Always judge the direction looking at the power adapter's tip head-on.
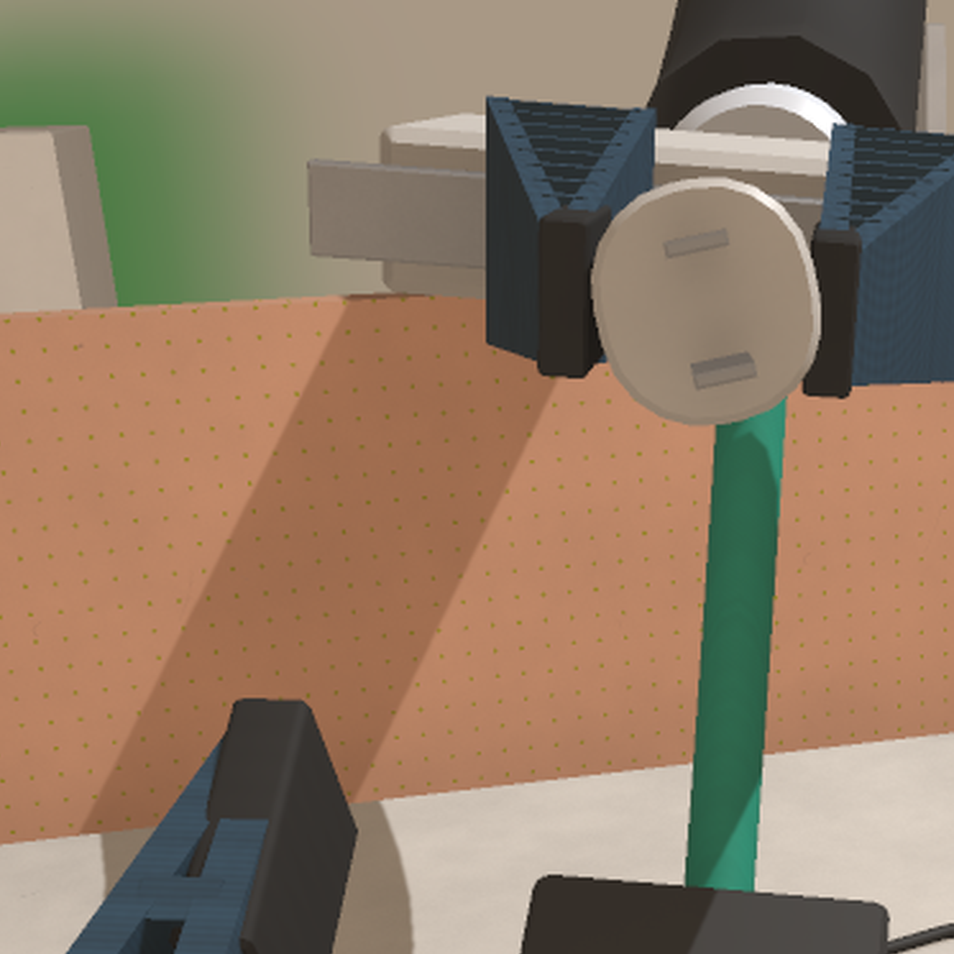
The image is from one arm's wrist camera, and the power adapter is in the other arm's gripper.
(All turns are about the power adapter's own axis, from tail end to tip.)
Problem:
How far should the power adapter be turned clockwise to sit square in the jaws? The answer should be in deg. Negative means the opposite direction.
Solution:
15.8

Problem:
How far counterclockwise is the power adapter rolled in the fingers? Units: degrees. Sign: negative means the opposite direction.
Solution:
15.8
